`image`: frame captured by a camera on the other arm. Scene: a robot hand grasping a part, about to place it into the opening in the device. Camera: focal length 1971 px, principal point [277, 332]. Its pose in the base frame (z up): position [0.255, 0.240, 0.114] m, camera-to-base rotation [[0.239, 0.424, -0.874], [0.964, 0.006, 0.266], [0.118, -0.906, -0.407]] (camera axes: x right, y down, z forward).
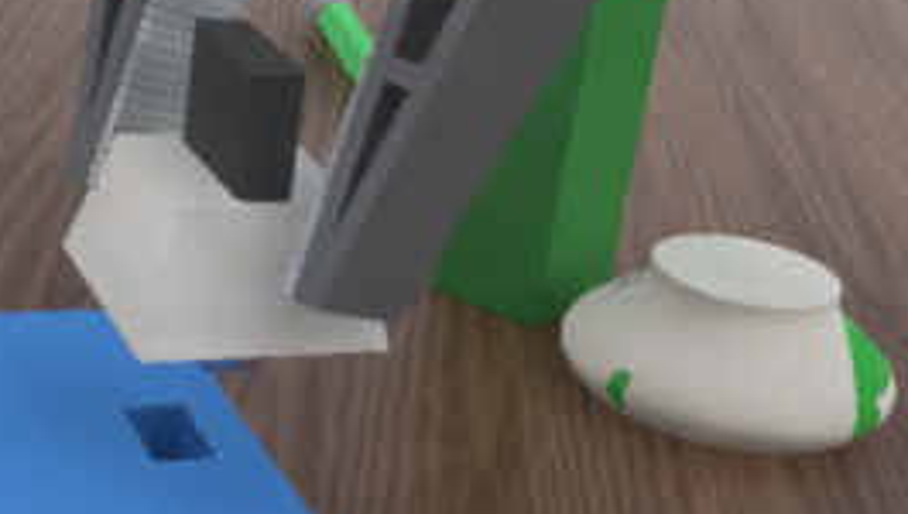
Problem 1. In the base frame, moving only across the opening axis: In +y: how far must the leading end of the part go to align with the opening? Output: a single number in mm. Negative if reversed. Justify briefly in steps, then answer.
Move right ≈ -4.0 mm, along [0.25, 0.97, 0.00]
Move away from the camera ≈ -0.1 mm, along [-0.97, 0.25, 0.00]
y: -4.0 × 0.97 + -0.1 × 0.25 = -3.9 mm
Answer: -3.9

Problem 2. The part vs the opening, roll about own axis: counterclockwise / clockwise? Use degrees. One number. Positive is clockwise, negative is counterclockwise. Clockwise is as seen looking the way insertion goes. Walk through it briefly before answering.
Across its tip, its midline runs from [187, 351] to [239, 349]
Matched to the opening, that would run from [187, 351] to [239, 349]
So it's rolled about 0°
Answer: 0

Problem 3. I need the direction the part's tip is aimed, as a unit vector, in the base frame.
[0.00, 0.00, -1.00]

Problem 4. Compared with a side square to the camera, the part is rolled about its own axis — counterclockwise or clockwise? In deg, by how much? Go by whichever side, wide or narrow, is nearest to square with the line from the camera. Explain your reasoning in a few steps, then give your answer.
Across its tip, its midline runs from [187, 351] to [239, 349]
Square to the camera, that would run from [186, 347] to [241, 353]
So it's rolled about 21° counterclockwise
Answer: Counterclockwise, 21 degrees

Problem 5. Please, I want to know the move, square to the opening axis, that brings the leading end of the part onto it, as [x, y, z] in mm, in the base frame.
[-0.9, -3.9, 0.0]

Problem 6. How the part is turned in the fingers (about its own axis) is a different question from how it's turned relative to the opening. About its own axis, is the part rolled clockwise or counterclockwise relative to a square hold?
Clockwise

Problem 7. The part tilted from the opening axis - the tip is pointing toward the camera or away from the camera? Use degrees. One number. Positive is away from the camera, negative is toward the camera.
0
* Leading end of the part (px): [213, 350]
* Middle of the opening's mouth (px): [169, 431]
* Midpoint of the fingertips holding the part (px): [224, 246]
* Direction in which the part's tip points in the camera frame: [-0.12, 0.91, 0.41]
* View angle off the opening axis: 63 degrees
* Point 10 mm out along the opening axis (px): [178, 354]
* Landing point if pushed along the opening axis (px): [203, 434]
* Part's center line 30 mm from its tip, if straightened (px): [242, 102]
